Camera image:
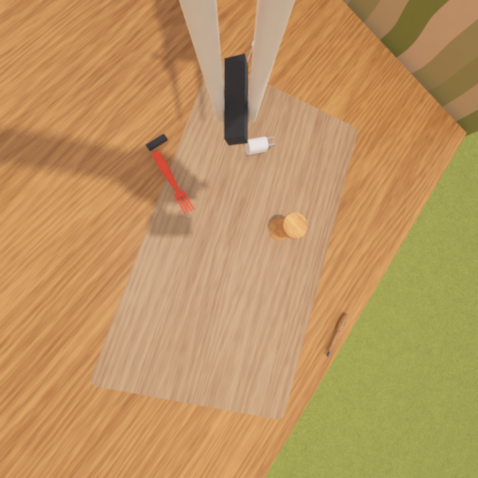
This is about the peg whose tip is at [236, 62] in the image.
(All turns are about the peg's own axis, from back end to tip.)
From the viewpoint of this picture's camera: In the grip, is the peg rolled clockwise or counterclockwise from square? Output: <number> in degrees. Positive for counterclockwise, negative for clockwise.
15
